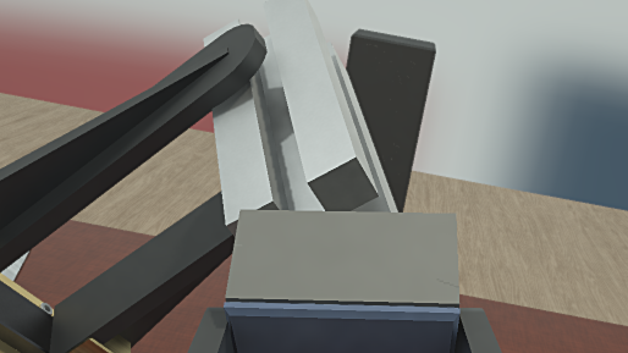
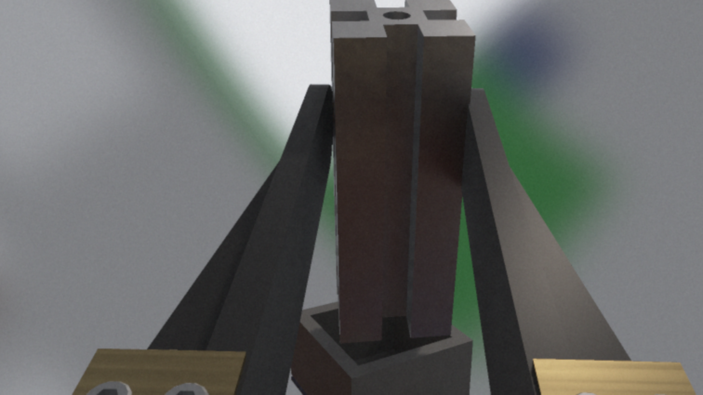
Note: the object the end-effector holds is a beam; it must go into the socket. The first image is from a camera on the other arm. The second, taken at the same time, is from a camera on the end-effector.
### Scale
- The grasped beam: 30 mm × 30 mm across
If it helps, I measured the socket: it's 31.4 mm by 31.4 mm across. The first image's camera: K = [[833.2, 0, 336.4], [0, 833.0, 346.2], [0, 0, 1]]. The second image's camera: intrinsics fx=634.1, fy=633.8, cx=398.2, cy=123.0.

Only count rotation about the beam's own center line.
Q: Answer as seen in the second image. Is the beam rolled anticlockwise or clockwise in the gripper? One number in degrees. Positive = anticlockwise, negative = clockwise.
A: 8
